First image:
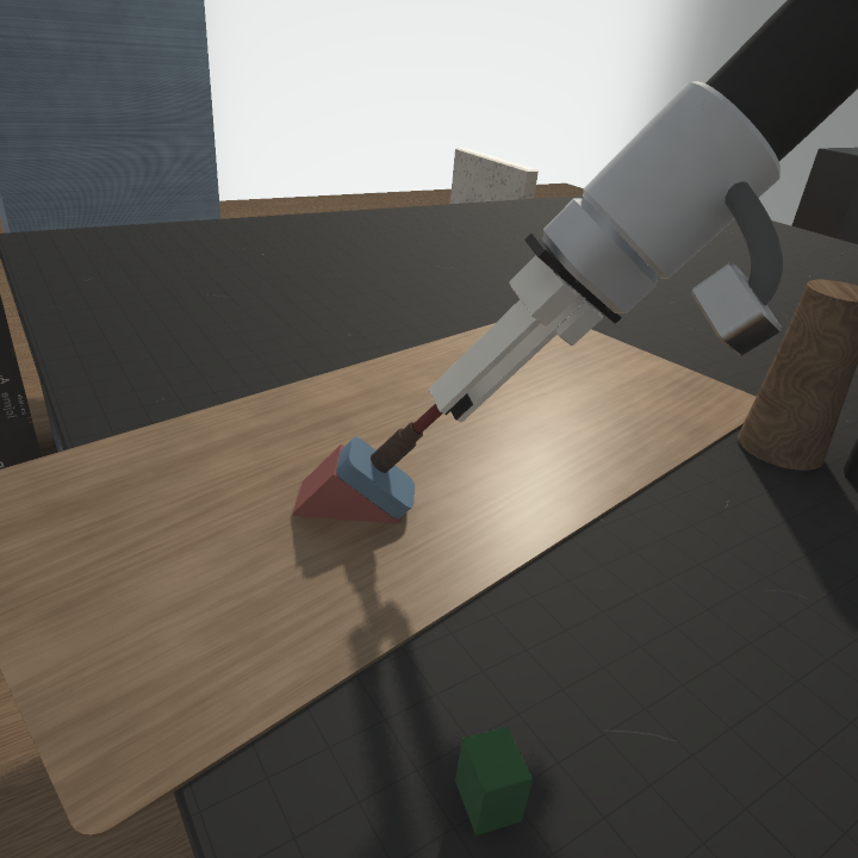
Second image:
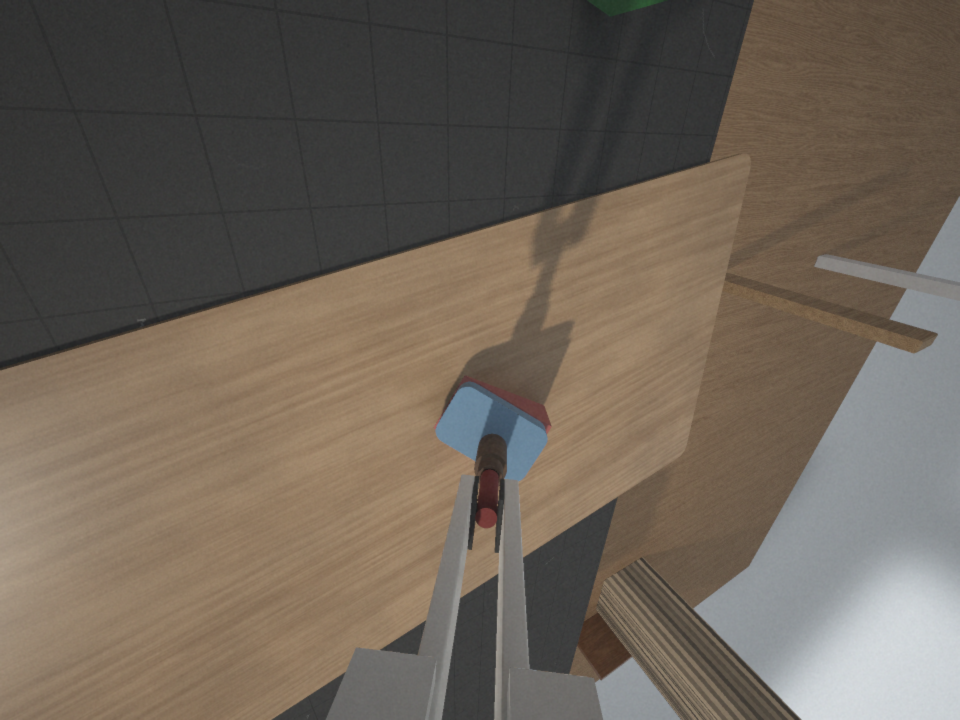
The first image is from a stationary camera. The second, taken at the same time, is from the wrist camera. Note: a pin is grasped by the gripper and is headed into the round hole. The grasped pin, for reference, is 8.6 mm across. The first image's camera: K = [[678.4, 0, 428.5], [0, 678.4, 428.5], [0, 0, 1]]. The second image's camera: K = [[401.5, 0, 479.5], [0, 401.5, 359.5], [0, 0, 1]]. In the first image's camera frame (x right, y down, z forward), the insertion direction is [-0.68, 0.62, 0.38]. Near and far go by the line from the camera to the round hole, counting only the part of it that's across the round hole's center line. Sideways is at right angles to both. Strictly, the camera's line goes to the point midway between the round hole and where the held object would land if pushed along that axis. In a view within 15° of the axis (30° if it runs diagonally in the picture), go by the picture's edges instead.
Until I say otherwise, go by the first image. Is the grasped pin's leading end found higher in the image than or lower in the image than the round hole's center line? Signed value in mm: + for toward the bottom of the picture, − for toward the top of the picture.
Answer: -0.1
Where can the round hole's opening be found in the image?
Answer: (417, 428)
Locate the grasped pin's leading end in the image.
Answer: (417, 428)
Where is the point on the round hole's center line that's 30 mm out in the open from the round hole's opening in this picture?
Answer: (447, 400)
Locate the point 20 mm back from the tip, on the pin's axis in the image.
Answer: (437, 410)
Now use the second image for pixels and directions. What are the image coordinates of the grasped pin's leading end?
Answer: (489, 478)
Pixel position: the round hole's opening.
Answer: (489, 477)
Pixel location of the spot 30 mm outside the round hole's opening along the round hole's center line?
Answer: (486, 510)
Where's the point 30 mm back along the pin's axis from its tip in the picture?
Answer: (486, 510)
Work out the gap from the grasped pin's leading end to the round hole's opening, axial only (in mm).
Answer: 0.2 mm
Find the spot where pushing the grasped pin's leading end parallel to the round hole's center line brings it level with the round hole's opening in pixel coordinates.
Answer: (489, 477)
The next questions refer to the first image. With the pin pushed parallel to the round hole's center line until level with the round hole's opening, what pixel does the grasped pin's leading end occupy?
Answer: (416, 428)
